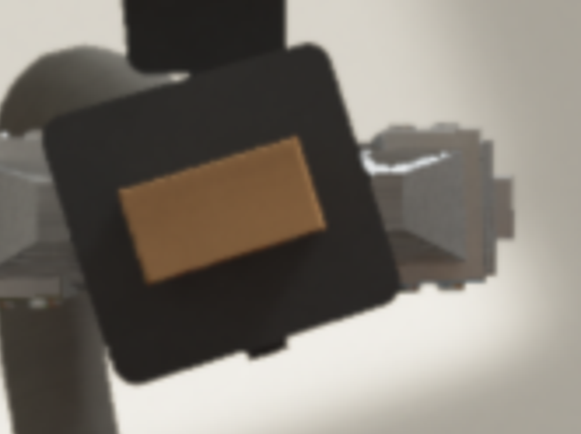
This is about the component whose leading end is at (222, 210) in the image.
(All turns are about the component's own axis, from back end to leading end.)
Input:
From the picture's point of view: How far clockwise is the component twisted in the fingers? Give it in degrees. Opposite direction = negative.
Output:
-16
